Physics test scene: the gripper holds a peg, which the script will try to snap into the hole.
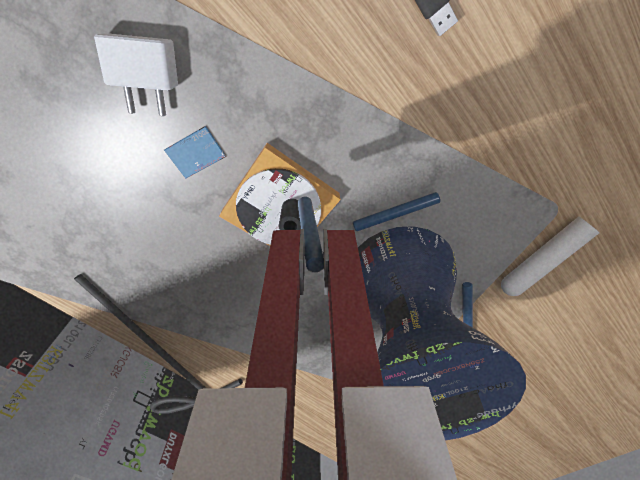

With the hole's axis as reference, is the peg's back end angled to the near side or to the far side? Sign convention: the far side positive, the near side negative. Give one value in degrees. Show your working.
If it were straight, the peg would be seen about 26° from end-on
It's seen about 26° from end-on
Its back end leans 26 - 26 = 0°
Answer: 0
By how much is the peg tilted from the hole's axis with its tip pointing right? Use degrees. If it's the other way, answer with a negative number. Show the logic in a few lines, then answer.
Tip at [304, 202]
50 mm back along its center line: [312, 246]
If it were straight, that would be at [302, 246]
The difference has a component of 9.5 px right
At about 2.01 px/mm, that's 9.5 / 2.01 = 4.7 mm
Its back end leans asin(4.7 / 50) = 5° that way, so its tip points left
Answer: -5
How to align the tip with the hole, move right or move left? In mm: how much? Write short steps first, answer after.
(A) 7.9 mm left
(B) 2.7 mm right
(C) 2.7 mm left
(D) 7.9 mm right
Tip at [304, 202], hole at [290, 226]
Gap along the axis ≈ 4.7 mm
Pushed straight in, it lands at [304, 199]
Its miss has a component of 12.3 px right
Scale that way ≈ 1.56 px/mm
Offset = 12.3 / 1.56 = 7.9 mm
Answer: A
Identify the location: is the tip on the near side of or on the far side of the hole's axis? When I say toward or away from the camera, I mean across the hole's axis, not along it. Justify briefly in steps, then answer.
Tip at [304, 202], hole at [290, 226]
Gap along the axis ≈ 4.7 mm
Pushed straight in, it lands at [304, 199]
Its miss has a component of 28.6 px to the near side
Scale that way ≈ 1.38 px/mm
Offset = 28.6 / 1.38 = 20.7 mm
Answer: Near side
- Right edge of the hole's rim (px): [297, 227]
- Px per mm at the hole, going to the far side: 1.3
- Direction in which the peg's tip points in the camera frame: [-0.11, -0.53, 0.84]
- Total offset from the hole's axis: 22.3 mm
